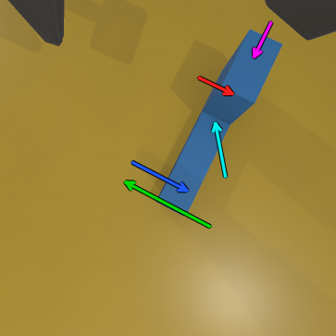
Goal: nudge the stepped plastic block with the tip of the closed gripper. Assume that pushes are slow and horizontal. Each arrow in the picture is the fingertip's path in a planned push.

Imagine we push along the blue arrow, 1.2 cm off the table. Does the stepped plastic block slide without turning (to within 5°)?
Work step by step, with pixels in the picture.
The push goes from (132, 162) to (186, 190).
In the picture, it goes mostly right.
The center of mass is at (222, 108). Projected to the push's height, it's at (217, 114).
The push's line passes below the center of mass.
Pushing right, below the center of mass, turns it counterclockwise.
Answer: No
